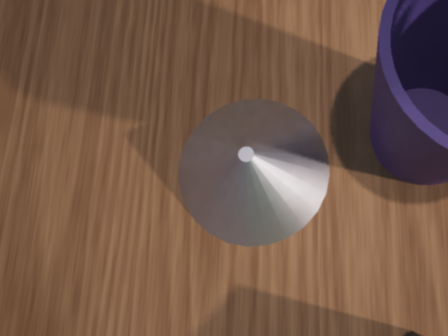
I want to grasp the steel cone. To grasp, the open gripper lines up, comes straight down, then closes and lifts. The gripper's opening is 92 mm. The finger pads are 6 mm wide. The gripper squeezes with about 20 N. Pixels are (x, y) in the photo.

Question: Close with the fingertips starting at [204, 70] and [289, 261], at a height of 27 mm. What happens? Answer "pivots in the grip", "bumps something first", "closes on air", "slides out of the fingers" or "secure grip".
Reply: slides out of the fingers
